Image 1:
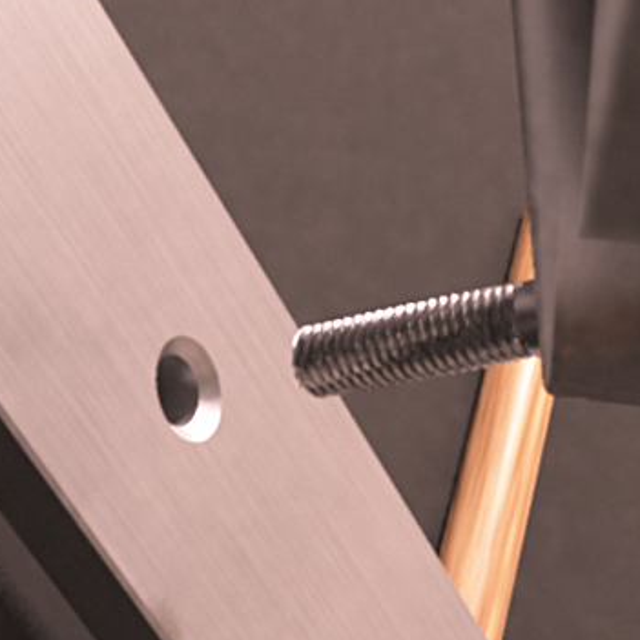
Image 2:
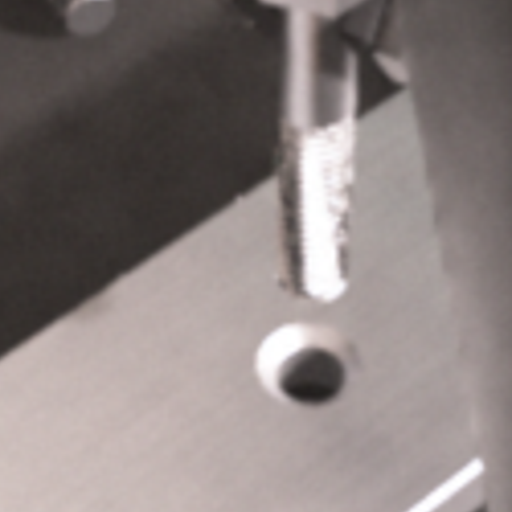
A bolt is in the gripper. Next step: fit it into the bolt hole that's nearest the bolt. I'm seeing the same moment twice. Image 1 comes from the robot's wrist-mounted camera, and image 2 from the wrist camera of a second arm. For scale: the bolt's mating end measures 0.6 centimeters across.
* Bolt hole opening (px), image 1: (189, 388)
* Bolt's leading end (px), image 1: (309, 363)
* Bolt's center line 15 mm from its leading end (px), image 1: (473, 330)
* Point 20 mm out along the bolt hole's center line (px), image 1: (393, 346)
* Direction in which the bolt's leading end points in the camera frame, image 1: [-0.85, 0.19, 0.49]
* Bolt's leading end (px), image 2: (312, 275)
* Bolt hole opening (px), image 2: (310, 365)
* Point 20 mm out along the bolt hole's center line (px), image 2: (313, 211)
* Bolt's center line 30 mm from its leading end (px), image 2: (316, 5)
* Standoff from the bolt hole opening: 12.1 mm
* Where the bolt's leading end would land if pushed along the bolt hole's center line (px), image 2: (310, 365)
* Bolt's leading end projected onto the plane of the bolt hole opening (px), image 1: (189, 388)
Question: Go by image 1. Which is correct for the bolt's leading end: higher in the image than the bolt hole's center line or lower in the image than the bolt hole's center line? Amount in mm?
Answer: 0.0 mm
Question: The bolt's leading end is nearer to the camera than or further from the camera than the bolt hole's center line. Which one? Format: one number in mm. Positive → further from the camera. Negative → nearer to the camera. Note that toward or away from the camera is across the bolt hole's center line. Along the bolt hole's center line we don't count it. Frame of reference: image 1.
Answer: 0.0
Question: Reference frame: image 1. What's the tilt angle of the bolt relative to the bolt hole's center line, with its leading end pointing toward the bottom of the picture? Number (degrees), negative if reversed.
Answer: 0
